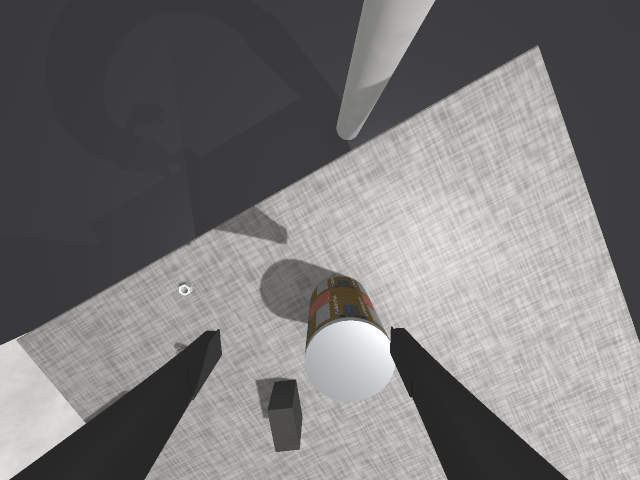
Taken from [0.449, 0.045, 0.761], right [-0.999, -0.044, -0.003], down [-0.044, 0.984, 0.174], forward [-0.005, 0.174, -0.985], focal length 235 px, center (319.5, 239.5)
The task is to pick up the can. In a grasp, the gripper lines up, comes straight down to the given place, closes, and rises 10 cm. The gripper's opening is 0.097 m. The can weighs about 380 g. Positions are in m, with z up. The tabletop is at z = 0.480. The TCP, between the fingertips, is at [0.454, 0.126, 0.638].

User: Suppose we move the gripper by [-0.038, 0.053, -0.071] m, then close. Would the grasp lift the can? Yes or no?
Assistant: Yes
